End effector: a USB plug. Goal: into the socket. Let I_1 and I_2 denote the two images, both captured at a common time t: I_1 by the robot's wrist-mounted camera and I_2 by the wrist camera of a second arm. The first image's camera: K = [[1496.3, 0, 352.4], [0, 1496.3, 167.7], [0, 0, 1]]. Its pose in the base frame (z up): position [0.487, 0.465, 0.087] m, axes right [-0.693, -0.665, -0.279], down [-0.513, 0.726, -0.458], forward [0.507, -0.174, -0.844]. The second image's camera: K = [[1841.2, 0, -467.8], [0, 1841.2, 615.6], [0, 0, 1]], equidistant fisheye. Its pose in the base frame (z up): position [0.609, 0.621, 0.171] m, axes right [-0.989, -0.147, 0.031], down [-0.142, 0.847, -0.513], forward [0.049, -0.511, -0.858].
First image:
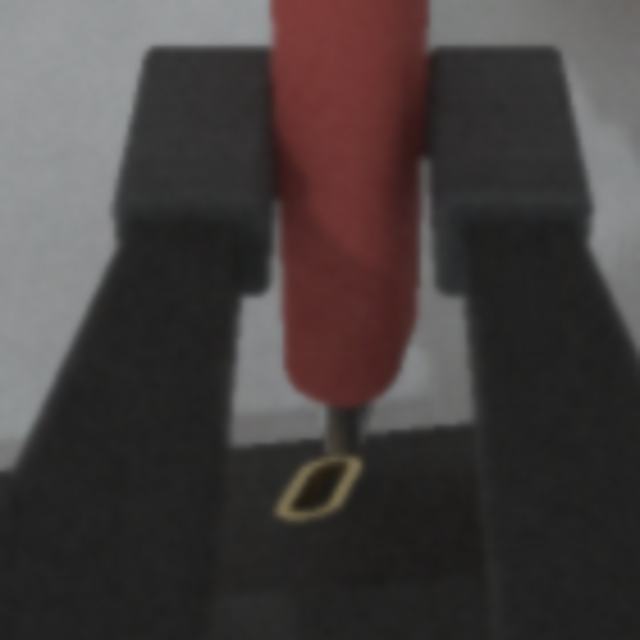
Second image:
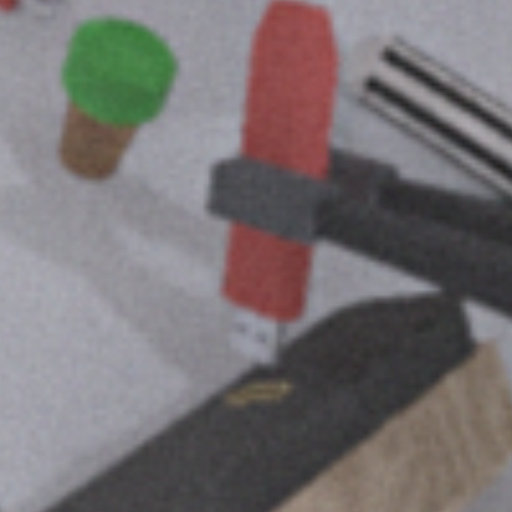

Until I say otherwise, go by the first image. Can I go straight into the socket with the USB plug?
Not yet. Swing the USB plug's rear end 7 degrees left and 28 degrees away from the camera, pivoting on its tip. Twist it 4 degrees counterclockwise, as seen from its rear end. Move the USB plug 3.1 mm left. Then slide it straight in.
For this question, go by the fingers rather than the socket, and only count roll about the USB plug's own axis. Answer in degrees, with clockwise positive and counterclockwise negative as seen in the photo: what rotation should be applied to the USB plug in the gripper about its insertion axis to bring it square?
-14°
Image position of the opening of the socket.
(320, 486)
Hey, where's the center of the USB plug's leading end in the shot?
(353, 417)
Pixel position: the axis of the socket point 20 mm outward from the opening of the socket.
(264, 206)
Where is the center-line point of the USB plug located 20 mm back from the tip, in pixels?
(353, 184)
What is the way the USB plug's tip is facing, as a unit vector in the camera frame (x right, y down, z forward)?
[0.00, 0.80, 0.59]
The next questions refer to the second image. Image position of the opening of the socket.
(258, 393)
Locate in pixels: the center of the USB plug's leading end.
(254, 355)
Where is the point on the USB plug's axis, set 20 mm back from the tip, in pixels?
(275, 213)
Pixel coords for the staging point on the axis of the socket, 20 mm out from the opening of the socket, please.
(206, 255)
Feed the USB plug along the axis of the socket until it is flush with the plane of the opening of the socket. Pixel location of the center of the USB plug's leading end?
(265, 384)
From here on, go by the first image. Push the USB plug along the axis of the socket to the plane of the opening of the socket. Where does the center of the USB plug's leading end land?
(364, 476)
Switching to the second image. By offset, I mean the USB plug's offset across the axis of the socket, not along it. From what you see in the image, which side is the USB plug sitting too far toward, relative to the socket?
The right
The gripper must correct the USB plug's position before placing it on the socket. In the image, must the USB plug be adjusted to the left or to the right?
To the left
